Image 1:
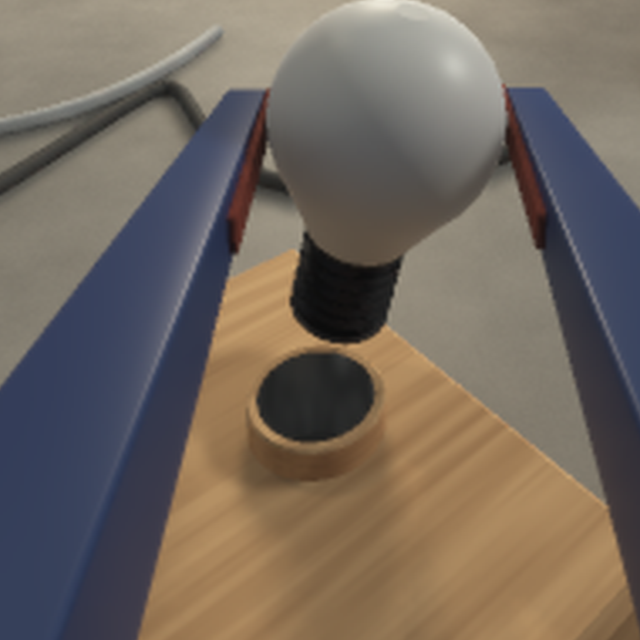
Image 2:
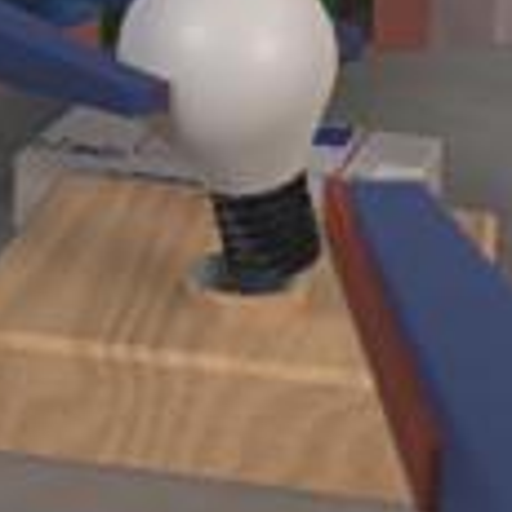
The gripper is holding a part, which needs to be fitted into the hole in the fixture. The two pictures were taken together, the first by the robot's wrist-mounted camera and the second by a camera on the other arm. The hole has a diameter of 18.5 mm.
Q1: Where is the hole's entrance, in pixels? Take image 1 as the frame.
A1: (316, 393)
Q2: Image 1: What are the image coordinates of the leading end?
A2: (338, 307)
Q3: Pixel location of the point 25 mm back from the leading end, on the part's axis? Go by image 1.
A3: (368, 186)
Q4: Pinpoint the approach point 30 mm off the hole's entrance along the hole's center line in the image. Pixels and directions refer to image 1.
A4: (309, 227)
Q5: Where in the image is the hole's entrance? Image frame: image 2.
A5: (245, 272)
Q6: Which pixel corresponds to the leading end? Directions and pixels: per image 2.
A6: (275, 259)
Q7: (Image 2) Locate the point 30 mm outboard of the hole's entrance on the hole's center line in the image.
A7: (248, 113)
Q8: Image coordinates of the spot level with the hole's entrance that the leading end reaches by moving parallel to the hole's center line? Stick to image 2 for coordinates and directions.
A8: (274, 298)
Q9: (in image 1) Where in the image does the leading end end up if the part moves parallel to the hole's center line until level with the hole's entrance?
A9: (339, 343)
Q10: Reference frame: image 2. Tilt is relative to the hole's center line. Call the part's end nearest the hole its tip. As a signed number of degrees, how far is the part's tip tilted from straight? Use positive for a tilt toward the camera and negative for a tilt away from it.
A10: -4°
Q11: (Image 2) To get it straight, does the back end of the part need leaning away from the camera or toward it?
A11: Away from the camera
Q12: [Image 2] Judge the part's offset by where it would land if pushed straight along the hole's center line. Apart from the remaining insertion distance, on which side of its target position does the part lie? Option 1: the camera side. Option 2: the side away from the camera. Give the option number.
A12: 1
